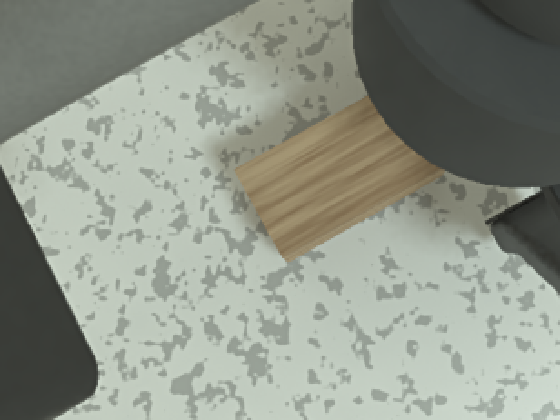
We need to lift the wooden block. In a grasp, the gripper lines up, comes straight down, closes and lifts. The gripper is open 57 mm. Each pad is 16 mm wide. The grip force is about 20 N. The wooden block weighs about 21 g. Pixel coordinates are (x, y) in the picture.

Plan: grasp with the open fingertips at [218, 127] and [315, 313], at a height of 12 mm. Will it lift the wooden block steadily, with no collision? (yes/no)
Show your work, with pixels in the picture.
Way in: clear.
The fingers overlap it by 15 mm from their tips.
Width at the pads: 25 mm
Once gripped, the pads press on it head-on.
Weight: about 21 g
Center of mass: [343, 173], 22 mm horizontally from the middle of where it's gripped
The pads can hold that.
Answer: yes
